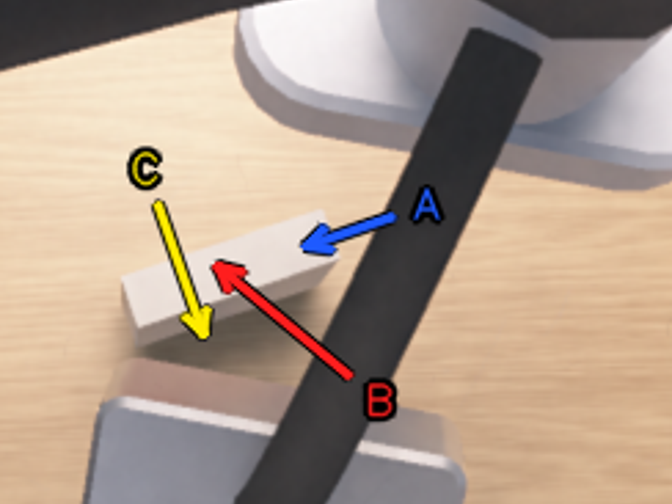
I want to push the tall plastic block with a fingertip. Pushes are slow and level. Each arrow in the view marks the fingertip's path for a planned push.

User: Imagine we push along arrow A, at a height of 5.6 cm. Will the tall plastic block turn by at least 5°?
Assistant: No.
